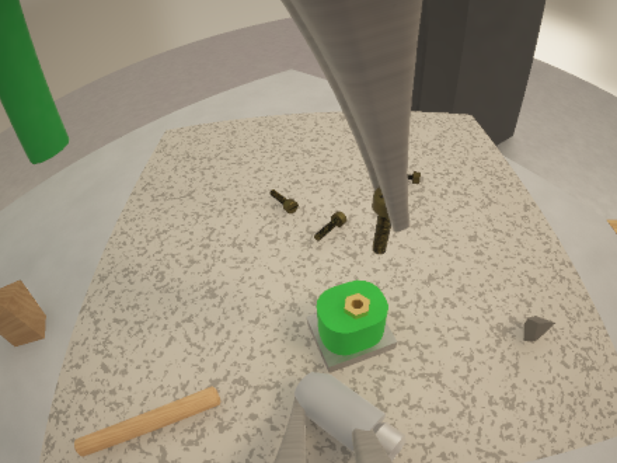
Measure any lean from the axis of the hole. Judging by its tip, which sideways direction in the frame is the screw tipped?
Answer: Left
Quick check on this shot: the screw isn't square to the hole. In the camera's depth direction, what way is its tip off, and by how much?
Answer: Away from the camera, 4°
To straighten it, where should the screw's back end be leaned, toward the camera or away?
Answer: It should be leaned away from the camera.
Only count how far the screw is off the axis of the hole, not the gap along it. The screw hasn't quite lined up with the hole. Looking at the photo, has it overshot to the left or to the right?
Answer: It has overshot to the right.
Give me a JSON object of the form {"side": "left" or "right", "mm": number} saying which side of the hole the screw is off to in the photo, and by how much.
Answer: {"side": "right", "mm": 6}
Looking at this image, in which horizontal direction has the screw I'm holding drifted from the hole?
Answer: To the right.
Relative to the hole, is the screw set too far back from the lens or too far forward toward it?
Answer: Too far forward toward the lens, 7 mm.
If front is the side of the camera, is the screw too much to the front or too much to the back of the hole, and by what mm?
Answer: Too much to the front, 7 mm.
